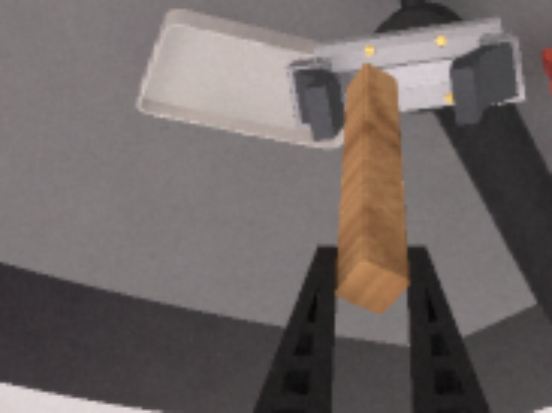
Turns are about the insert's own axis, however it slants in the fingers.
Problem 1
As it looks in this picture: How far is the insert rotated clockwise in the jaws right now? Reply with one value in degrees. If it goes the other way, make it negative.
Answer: 32
